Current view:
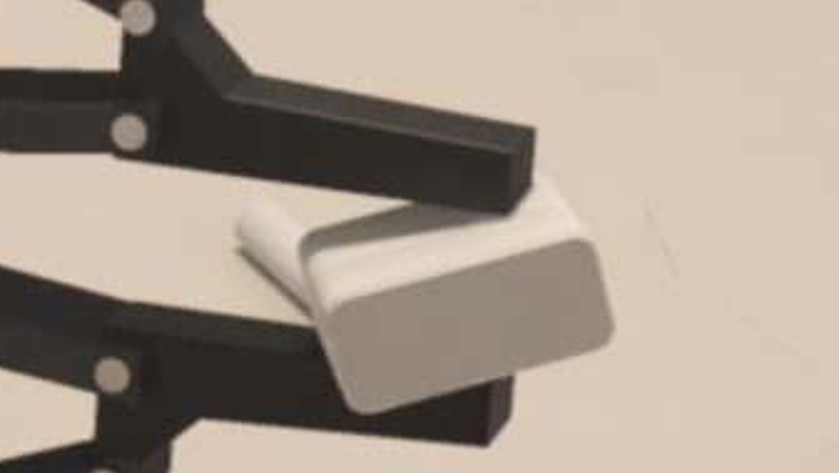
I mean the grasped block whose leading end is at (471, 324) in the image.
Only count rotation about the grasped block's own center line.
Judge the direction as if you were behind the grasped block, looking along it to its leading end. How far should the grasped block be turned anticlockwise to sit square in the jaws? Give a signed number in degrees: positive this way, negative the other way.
18
